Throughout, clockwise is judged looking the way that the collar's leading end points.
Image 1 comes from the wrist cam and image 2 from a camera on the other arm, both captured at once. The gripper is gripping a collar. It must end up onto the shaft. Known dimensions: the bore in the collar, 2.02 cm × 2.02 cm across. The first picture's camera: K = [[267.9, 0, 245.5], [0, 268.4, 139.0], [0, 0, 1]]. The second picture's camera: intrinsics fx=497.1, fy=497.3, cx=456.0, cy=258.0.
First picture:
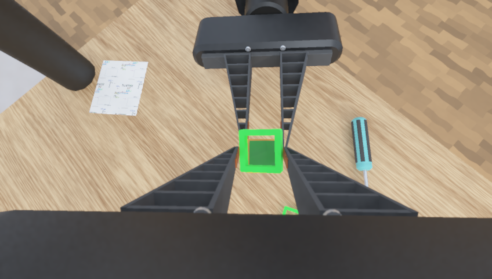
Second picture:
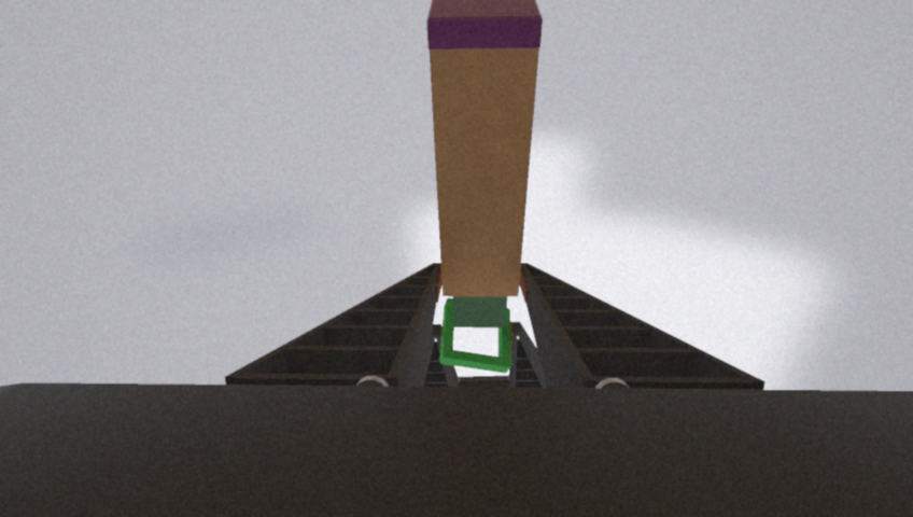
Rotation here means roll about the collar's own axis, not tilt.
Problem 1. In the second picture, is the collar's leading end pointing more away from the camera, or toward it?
Toward
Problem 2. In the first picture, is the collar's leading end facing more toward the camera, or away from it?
Away
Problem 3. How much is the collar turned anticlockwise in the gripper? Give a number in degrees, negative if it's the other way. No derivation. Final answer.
2
